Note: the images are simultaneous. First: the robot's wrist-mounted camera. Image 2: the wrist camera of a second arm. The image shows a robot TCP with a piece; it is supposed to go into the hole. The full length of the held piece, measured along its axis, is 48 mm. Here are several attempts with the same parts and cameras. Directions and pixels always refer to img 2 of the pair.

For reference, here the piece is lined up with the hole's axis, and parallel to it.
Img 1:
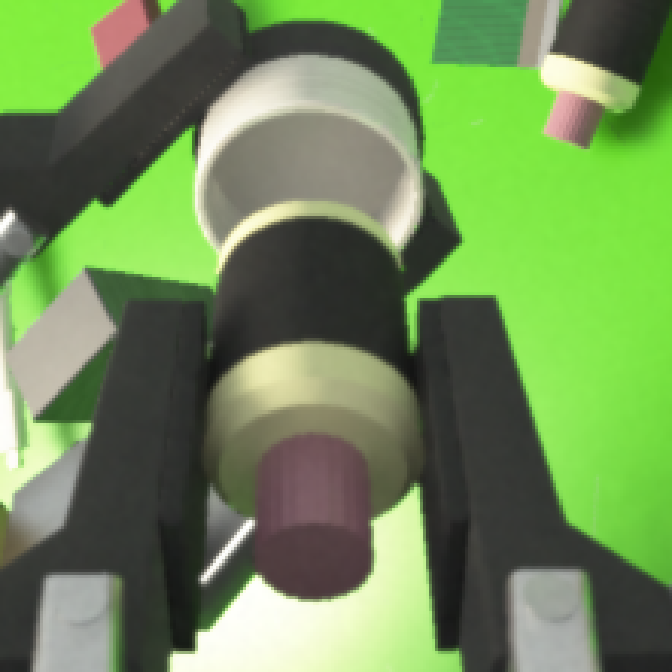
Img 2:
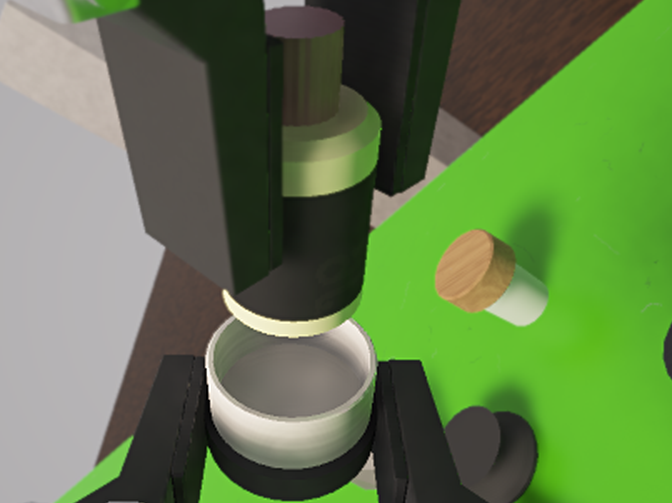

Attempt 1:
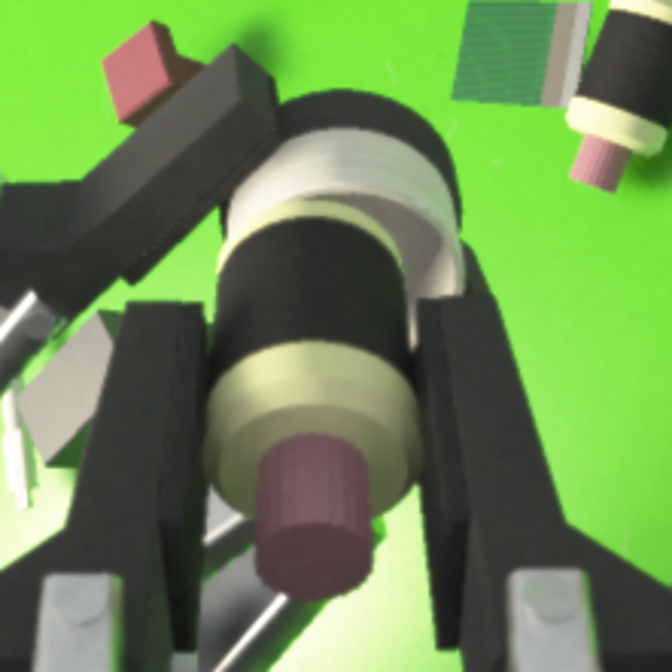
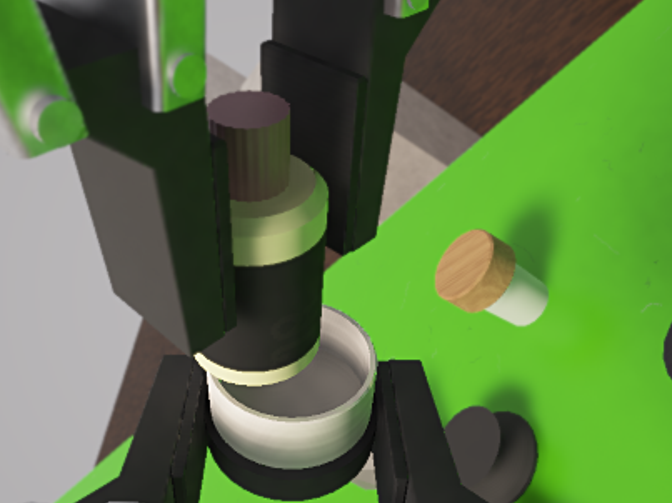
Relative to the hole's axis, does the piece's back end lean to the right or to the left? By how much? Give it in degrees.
0°

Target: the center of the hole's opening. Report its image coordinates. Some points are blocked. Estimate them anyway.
[291, 354]

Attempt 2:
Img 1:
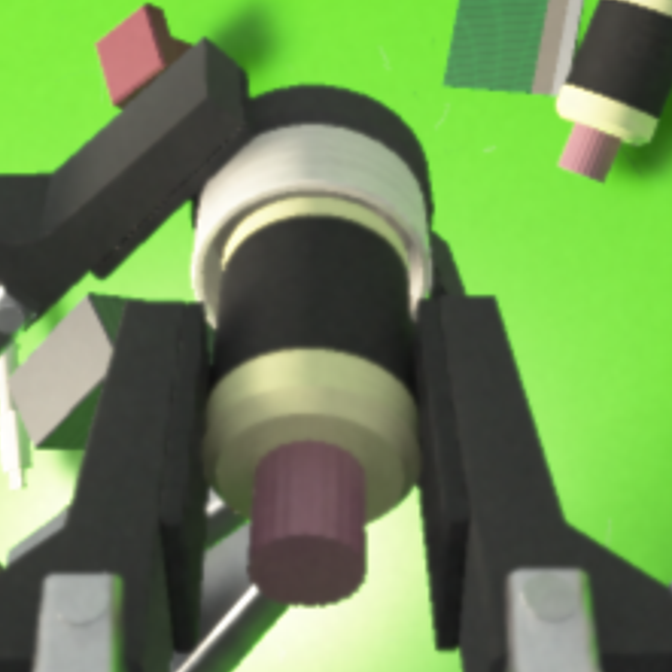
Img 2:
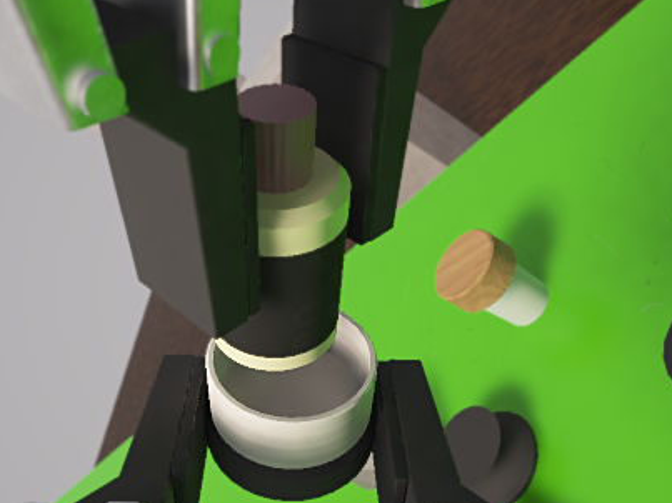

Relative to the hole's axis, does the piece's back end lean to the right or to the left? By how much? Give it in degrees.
0°

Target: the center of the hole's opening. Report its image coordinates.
[291, 354]

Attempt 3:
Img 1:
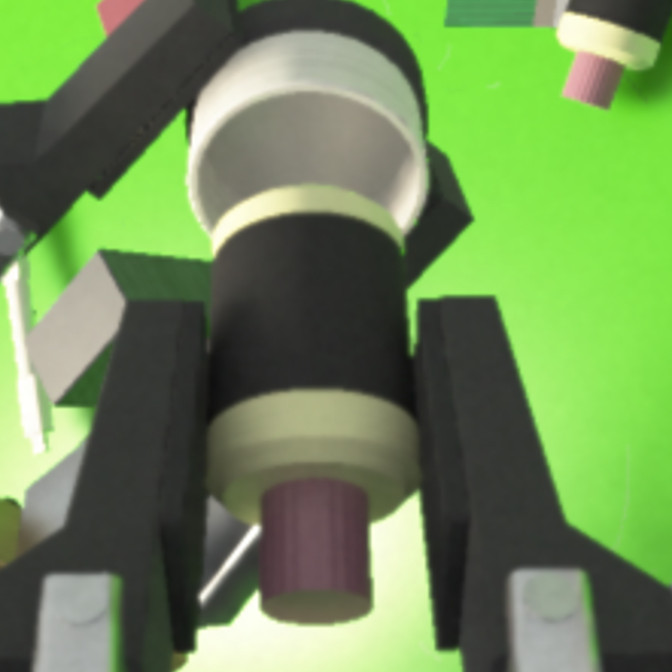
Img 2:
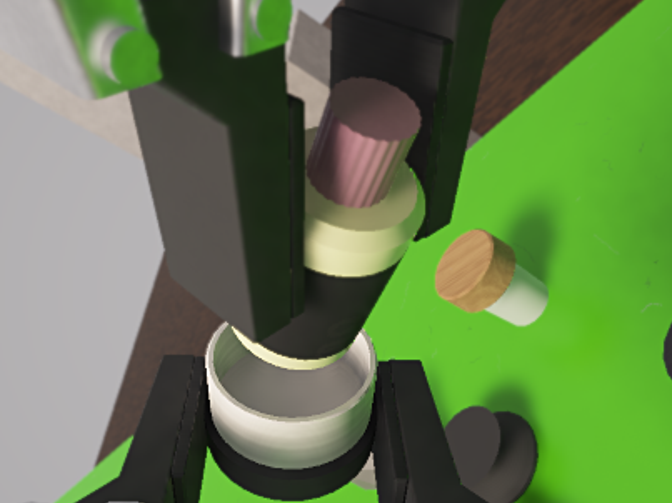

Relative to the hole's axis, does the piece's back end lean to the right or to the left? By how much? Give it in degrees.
right, 12°

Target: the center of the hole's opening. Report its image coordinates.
[291, 354]

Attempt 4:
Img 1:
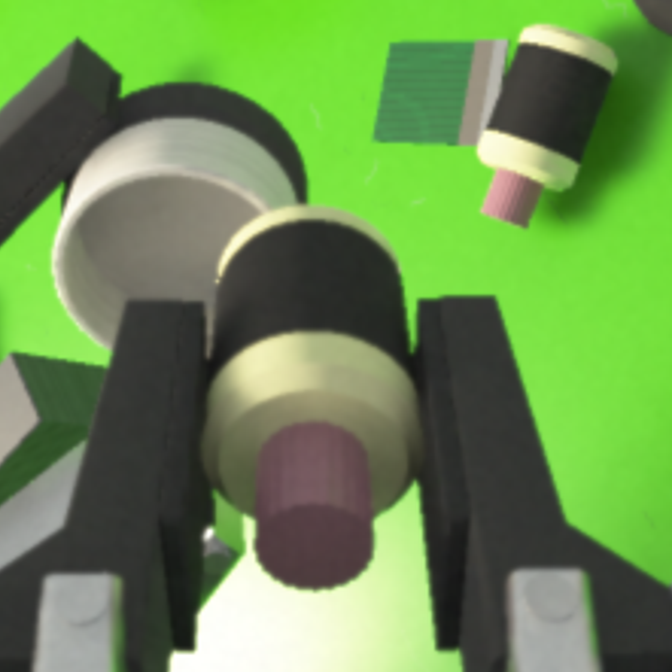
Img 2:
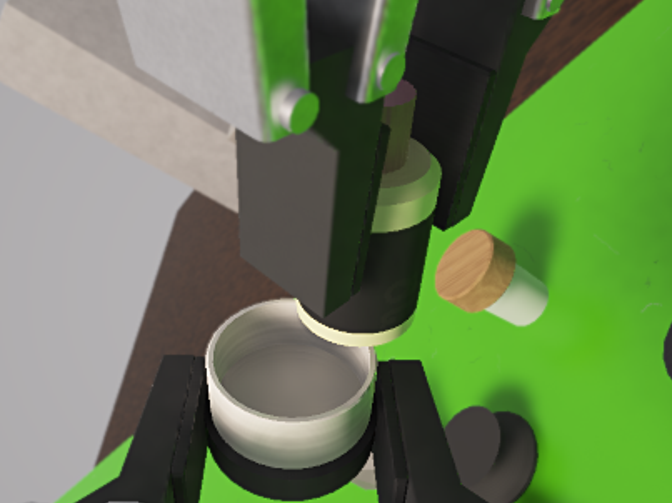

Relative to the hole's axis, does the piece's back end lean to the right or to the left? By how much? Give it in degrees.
0°

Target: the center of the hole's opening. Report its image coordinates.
[291, 354]
